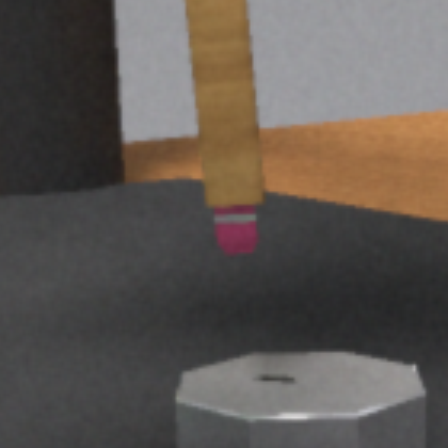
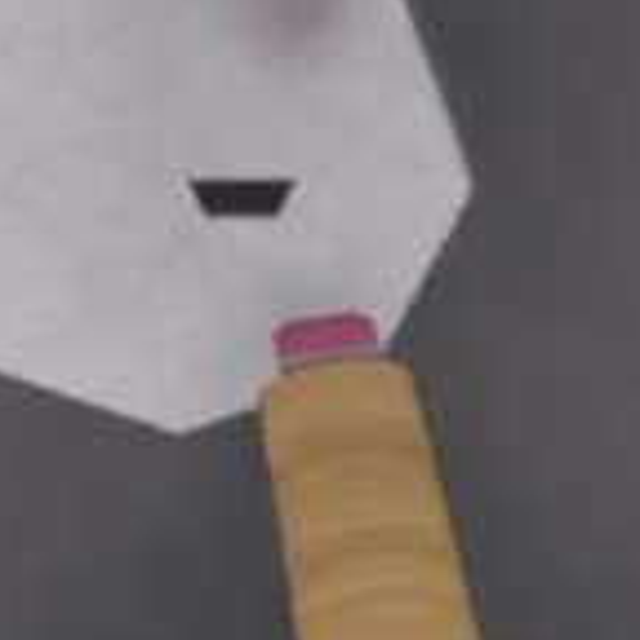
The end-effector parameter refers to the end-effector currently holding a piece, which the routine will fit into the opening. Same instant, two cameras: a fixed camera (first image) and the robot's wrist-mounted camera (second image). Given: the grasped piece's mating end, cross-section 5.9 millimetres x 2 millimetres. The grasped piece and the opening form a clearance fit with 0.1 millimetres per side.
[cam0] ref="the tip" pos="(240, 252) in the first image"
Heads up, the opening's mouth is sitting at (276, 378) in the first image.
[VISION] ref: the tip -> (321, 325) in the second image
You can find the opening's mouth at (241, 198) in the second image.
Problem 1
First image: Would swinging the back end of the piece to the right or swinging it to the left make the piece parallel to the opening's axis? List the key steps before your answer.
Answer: Tip at (240, 252)
30 mm back along its center line: (218, 32)
If it were straight, that would be at (232, 31)
The difference has a component of 13.4 px to the left
At about 7.44 px/mm, that's 13.4 / 7.44 = 1.8 mm
Its back end leans asin(1.8 / 30) = 3° that way, so its tip points to the right
Answer: Right
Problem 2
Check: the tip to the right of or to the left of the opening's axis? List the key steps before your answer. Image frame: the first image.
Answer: Tip at (240, 252), opening at (276, 378)
Gap along the axis ≈ 18.4 mm
Pushed straight in, it lands at (245, 379)
Its miss has a component of 30.7 px to the left
Scale that way ≈ 6.92 px/mm
Offset = 30.7 / 6.92 = 4.4 mm
Answer: Left
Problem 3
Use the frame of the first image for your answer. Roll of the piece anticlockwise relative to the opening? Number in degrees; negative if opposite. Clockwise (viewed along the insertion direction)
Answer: 8
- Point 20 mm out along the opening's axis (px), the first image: (271, 240)
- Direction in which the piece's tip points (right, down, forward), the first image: [0.07, 0.95, 0.30]
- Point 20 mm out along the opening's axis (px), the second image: (249, 362)
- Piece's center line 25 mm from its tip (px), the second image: (373, 570)
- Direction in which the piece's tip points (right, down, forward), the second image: [-0.07, -0.62, 0.78]
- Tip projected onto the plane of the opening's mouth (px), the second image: (308, 176)
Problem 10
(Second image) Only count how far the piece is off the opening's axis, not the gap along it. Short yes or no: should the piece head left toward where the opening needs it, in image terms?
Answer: Yes
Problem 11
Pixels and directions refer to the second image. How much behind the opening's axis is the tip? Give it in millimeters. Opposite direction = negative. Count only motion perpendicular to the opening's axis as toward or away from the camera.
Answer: -1.2
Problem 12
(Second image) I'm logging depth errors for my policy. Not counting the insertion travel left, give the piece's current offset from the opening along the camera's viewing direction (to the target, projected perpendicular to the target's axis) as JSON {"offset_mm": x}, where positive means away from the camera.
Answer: {"offset_mm": -1.2}
